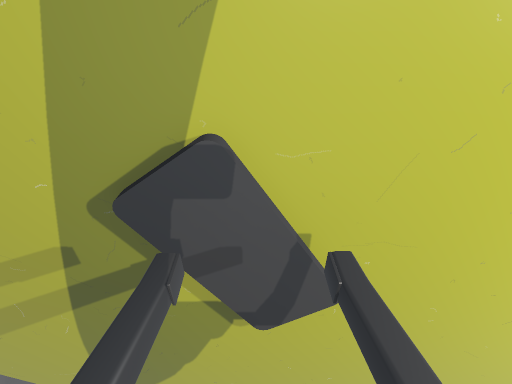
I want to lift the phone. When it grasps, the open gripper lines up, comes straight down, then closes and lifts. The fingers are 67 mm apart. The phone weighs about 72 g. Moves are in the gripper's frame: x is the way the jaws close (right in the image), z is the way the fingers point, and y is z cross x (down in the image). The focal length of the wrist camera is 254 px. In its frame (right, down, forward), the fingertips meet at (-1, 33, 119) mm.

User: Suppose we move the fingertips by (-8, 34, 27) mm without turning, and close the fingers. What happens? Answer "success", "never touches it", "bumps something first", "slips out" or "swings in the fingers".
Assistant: bumps something first

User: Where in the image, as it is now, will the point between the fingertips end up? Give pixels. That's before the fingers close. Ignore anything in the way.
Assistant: (242, 266)
